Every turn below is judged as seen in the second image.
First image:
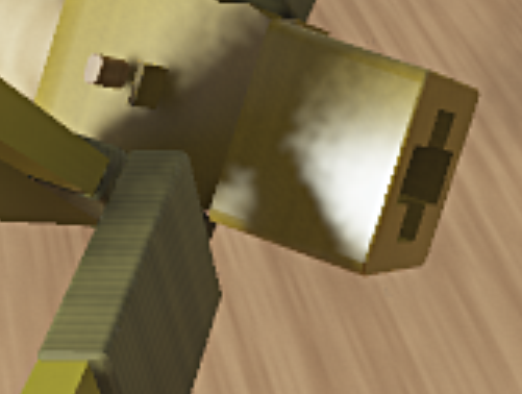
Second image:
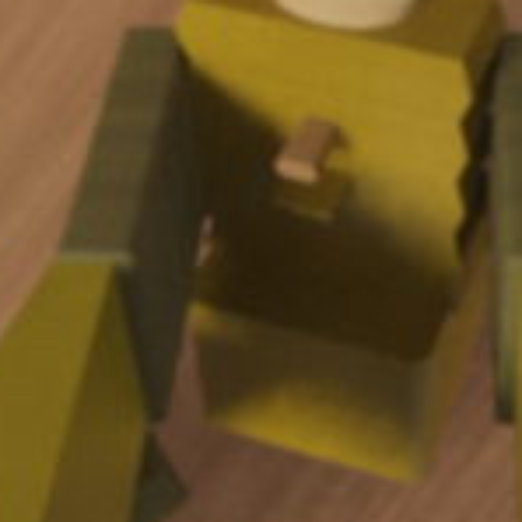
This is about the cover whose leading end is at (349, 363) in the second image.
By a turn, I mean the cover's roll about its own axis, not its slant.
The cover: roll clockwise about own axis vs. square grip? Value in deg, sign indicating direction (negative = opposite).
17.4

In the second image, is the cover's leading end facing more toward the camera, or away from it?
Away

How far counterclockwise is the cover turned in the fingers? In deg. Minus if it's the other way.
-17.4
